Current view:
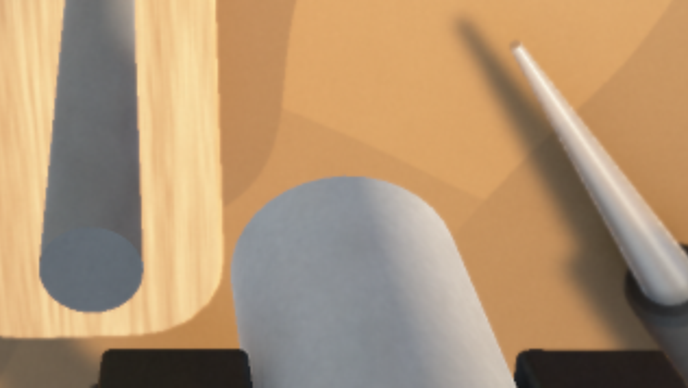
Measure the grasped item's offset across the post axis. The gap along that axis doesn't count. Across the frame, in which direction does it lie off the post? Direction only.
right
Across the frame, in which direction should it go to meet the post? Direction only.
left
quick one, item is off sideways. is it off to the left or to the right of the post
to the right
